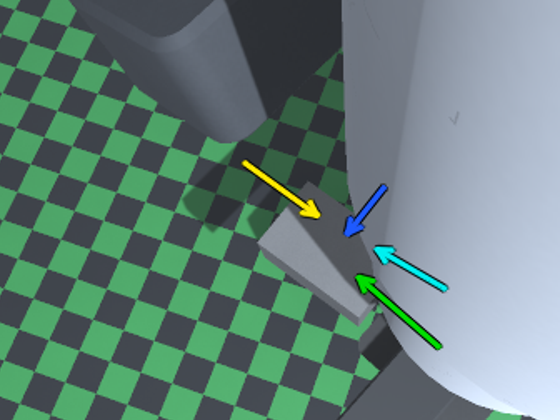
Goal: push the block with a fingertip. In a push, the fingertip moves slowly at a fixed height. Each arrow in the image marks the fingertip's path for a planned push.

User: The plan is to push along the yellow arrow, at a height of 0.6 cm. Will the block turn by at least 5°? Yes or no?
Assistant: Yes
